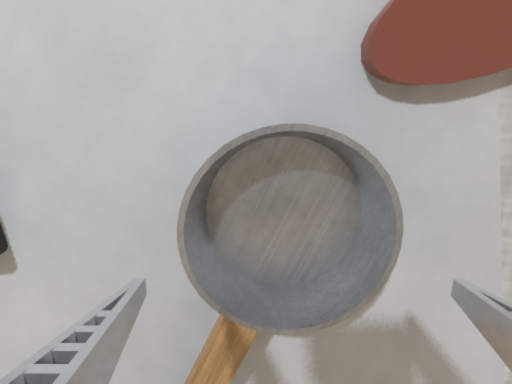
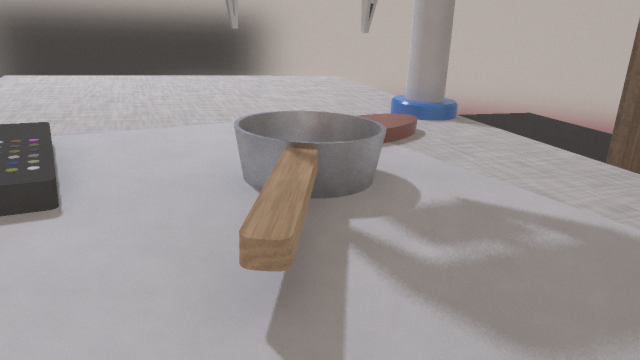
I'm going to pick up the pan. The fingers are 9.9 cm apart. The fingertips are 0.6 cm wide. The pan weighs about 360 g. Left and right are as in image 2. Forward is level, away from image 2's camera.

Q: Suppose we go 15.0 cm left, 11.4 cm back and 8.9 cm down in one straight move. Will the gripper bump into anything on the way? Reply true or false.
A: false
